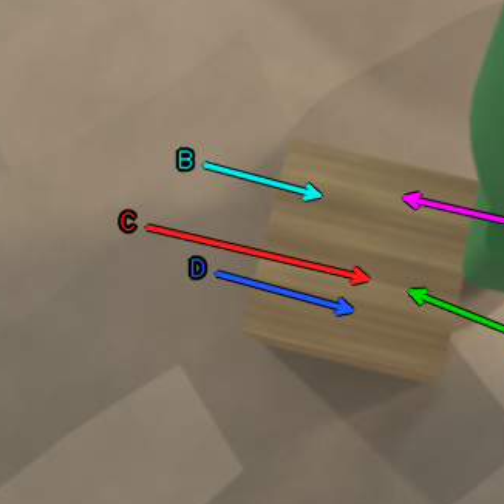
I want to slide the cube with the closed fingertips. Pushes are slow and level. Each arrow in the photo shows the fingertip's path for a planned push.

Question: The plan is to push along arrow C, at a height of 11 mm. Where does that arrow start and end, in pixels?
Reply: From (148, 227) to (366, 278)

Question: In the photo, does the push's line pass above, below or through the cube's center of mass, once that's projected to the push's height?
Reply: Through it

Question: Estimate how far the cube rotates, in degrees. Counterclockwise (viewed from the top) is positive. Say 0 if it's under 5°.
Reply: 0
